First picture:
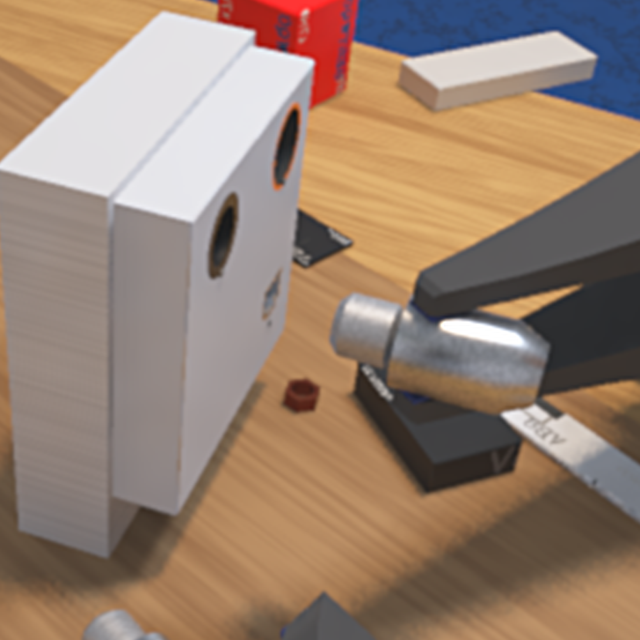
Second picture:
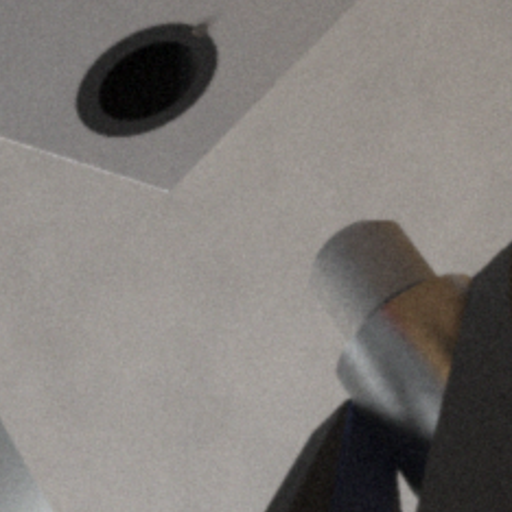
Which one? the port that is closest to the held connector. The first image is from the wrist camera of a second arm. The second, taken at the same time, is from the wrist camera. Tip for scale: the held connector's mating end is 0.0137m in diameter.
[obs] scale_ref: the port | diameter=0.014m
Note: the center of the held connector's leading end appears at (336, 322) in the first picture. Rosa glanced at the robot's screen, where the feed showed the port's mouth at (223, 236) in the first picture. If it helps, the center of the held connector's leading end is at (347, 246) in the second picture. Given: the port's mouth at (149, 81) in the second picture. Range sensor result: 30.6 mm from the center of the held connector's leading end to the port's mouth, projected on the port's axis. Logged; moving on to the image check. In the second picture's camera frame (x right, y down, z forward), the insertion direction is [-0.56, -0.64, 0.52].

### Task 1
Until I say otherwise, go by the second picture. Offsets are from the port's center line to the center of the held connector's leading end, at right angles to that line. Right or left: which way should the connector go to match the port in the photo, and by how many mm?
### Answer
Left, 9 mm
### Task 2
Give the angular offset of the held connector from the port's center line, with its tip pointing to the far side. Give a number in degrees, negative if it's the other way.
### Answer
0
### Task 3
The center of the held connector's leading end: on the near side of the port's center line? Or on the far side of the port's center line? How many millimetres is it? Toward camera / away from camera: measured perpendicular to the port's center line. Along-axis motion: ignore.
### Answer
12 mm to the far side
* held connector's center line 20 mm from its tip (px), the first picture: (429, 346)
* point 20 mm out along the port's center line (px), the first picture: (310, 258)
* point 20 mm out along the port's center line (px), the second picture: (219, 188)
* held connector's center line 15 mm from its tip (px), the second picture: (412, 336)
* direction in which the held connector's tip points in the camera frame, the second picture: [-0.56, -0.64, 0.52]
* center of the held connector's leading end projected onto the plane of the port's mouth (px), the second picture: (234, 88)
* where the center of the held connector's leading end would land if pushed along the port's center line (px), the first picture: (199, 285)
